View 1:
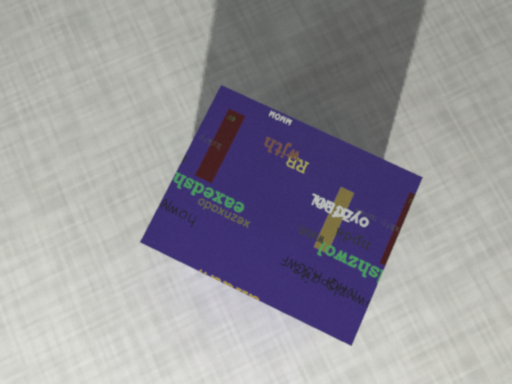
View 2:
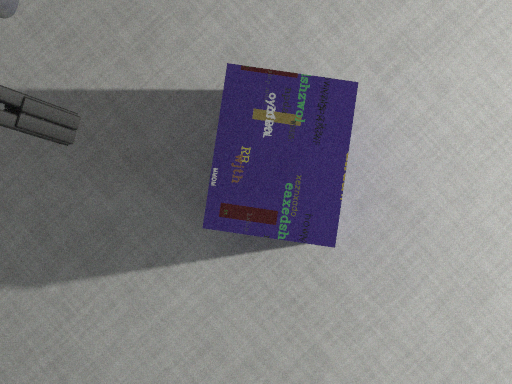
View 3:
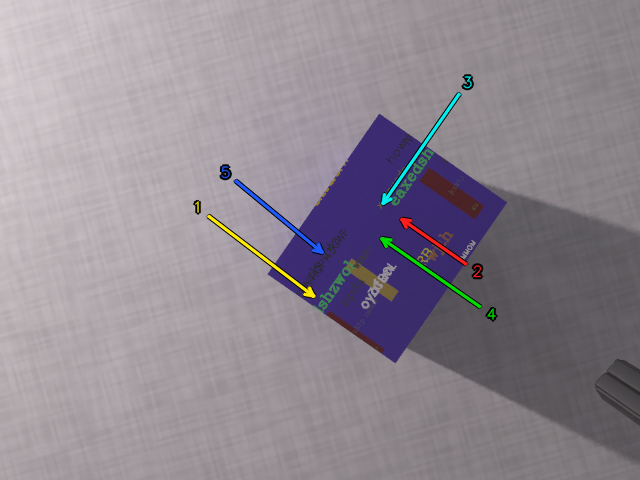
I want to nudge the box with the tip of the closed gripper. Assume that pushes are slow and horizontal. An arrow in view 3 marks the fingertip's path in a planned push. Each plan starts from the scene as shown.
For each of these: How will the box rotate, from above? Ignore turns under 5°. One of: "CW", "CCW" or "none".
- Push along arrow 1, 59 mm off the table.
CCW
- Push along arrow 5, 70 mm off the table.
CCW
